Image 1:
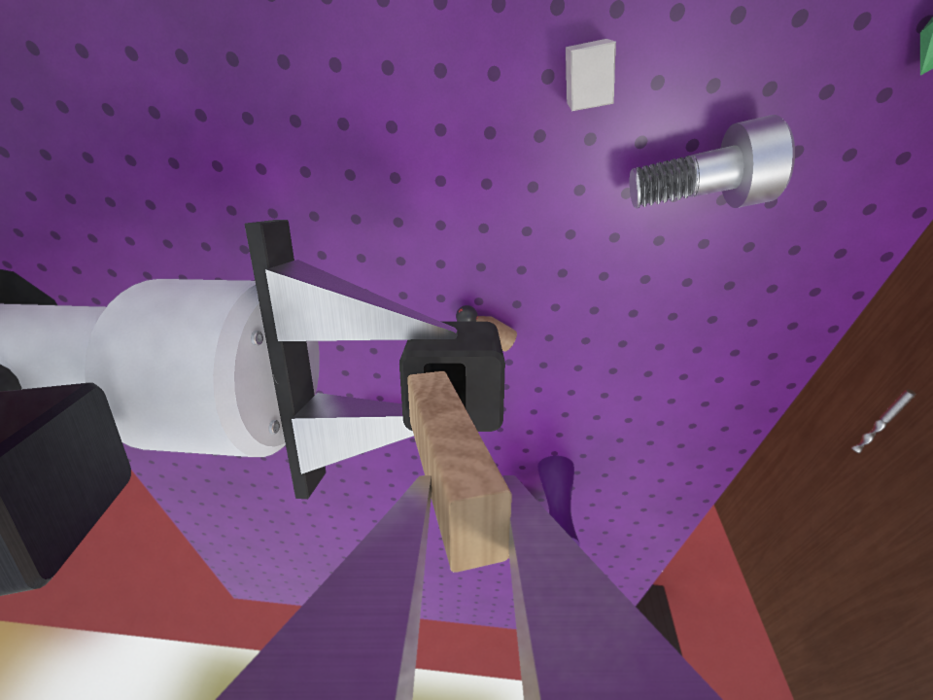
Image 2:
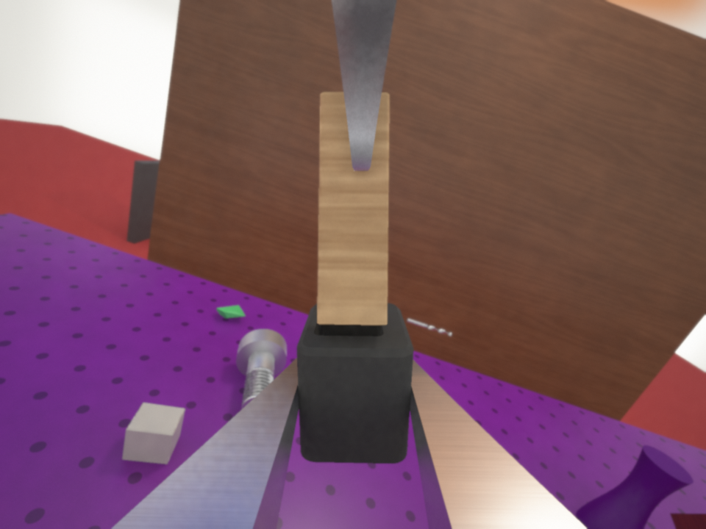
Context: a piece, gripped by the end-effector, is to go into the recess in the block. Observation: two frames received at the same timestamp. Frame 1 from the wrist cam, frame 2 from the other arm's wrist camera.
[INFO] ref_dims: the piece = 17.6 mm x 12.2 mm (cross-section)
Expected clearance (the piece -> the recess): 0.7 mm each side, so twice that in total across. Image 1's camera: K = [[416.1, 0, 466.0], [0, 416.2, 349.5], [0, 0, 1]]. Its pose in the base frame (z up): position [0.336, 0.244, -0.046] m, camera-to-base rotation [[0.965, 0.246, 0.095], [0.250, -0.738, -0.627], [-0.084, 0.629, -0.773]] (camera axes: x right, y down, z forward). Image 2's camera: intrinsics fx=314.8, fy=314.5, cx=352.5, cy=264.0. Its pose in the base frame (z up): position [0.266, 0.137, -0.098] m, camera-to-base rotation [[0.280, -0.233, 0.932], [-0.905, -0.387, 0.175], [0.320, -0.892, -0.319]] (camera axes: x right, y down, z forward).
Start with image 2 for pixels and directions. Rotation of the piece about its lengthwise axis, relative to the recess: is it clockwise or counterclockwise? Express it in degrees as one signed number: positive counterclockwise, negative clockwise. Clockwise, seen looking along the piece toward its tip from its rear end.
0
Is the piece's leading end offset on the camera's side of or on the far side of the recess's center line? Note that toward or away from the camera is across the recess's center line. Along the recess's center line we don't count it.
Camera's side
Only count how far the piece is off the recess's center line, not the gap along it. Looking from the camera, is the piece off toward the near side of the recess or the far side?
Near side
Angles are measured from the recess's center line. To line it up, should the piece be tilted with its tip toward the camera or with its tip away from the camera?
Tilt it 15° with its tip away from the camera.
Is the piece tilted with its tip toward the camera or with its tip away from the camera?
It's tilted 15° with its tip toward the camera.
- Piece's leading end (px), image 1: (427, 397)
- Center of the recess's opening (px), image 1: (445, 390)
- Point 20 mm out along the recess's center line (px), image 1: (441, 421)
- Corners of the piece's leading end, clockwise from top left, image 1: (407, 374), (446, 370), (447, 419), (410, 424)
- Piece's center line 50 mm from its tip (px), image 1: (469, 504)
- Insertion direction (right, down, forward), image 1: [0.00, -0.36, 0.93]
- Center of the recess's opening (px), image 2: (349, 324)
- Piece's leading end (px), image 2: (352, 320)
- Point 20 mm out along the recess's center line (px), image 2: (349, 257)
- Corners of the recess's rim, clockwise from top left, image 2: (318, 315), (380, 315), (384, 336), (312, 335)
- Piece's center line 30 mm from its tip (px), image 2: (353, 209)
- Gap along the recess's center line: 4 mm
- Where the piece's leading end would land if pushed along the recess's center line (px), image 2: (352, 333)
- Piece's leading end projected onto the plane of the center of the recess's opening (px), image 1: (428, 392)
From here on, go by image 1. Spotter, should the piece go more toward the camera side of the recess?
Yes
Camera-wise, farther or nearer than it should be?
Farther
